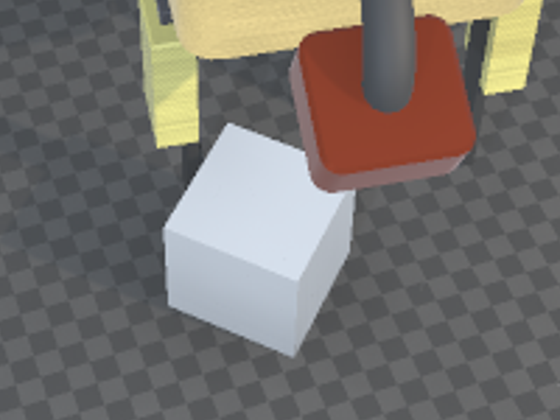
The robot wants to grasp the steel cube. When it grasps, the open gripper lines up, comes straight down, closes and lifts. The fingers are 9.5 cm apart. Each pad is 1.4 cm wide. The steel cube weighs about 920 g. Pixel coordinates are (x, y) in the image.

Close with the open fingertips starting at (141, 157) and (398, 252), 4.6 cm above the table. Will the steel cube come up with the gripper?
Yes.
